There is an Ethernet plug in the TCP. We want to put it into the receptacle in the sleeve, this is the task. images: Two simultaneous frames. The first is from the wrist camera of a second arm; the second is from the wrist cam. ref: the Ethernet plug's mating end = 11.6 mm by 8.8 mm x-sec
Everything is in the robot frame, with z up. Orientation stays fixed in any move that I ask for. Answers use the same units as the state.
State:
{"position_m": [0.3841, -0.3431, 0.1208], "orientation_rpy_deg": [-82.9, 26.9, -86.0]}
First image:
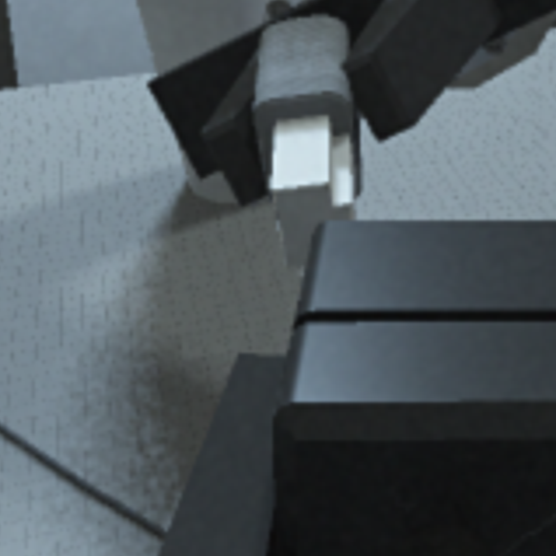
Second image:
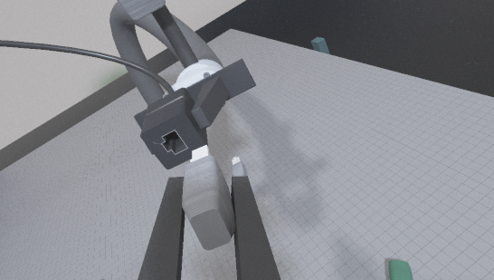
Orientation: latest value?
[-82.9, 26.9, -86.0]
